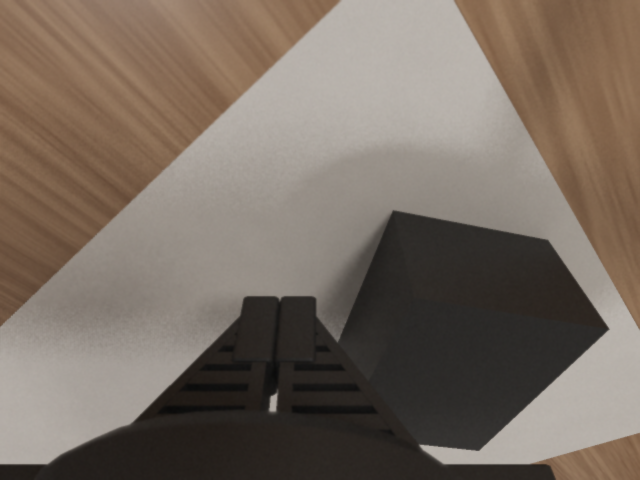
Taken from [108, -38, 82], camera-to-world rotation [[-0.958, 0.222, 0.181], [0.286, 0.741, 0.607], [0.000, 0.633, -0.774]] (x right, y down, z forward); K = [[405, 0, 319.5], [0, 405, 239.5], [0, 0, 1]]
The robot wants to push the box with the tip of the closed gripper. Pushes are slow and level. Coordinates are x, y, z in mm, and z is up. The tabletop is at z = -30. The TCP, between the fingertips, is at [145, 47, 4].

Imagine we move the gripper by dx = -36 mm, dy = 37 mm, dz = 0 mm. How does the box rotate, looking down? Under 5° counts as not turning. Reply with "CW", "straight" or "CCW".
straight
